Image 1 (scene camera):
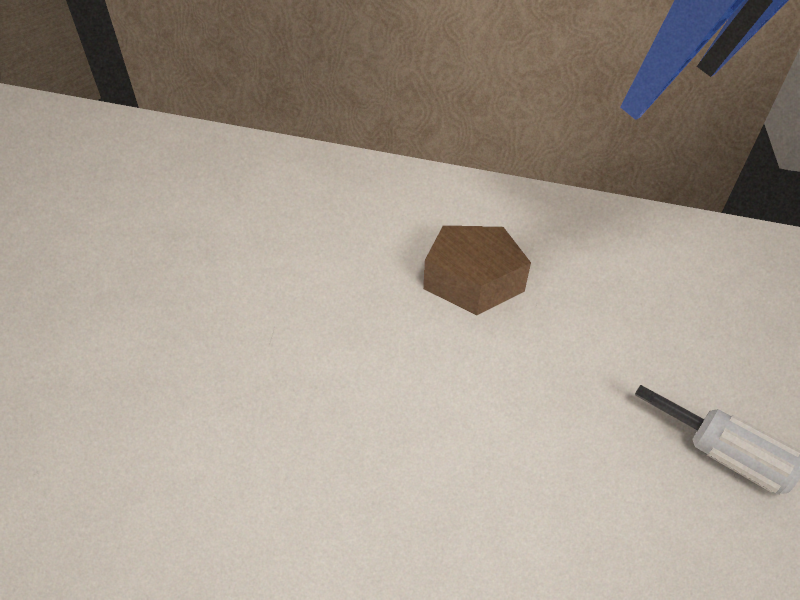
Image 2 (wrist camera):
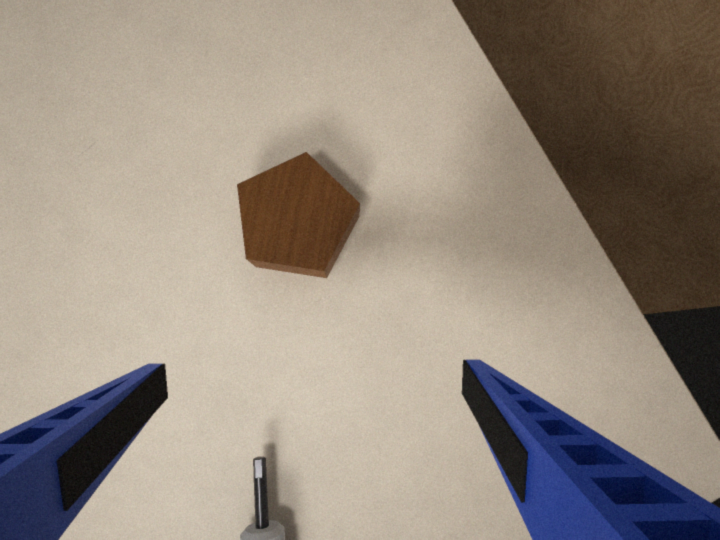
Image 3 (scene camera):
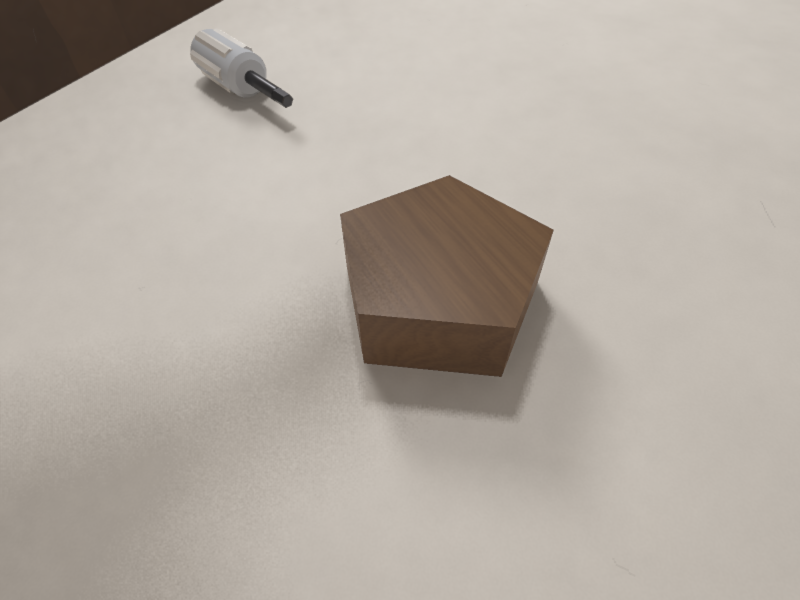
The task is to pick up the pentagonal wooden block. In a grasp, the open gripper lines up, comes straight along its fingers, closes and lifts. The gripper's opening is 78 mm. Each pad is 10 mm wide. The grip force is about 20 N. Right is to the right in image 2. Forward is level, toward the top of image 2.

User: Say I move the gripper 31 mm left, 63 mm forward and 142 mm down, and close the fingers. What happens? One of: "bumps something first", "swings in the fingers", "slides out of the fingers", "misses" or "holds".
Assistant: holds
